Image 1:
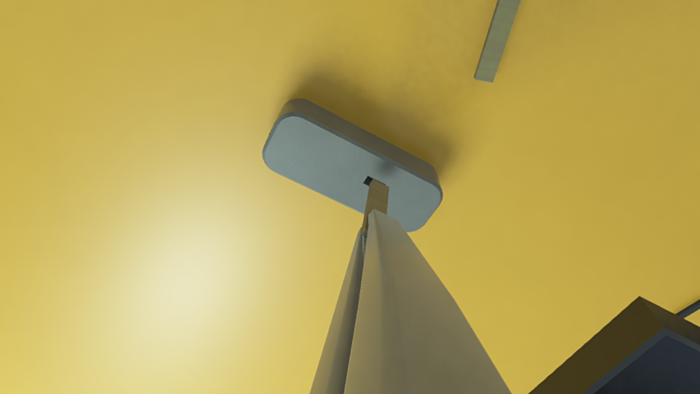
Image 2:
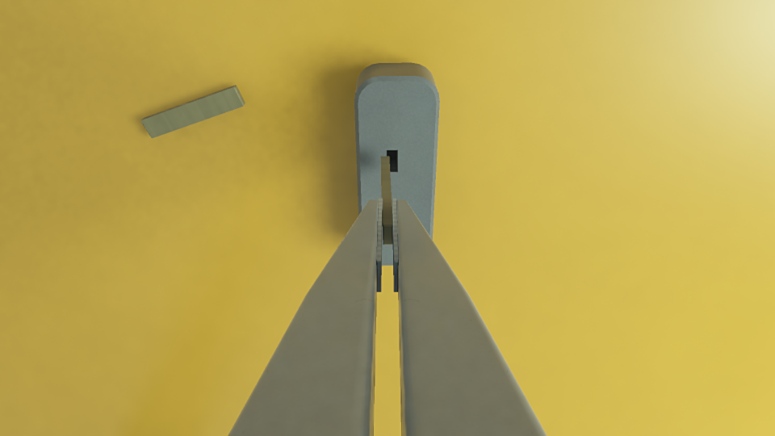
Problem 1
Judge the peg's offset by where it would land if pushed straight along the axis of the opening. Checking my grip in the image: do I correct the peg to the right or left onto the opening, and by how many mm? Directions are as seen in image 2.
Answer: Right, 2.9 mm
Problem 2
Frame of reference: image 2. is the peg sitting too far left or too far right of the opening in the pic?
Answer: too far left
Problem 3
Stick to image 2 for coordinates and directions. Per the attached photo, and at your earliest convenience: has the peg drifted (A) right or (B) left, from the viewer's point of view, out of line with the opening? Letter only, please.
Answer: B
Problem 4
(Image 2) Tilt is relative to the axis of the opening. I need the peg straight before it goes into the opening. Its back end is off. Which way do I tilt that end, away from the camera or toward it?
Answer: Toward the camera.
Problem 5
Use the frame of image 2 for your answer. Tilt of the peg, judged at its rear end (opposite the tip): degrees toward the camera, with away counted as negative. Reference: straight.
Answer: -6.0°
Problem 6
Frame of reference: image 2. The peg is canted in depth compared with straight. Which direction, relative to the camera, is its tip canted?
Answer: Toward the camera
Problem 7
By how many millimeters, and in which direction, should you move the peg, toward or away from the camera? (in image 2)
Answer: 0.9 mm away from the camera
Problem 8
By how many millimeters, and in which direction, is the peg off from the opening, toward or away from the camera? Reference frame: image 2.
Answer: 0.9 mm toward the camera
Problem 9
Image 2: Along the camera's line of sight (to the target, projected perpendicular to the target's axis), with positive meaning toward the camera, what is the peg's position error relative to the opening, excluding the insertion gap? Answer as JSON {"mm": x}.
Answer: {"mm": 0.9}
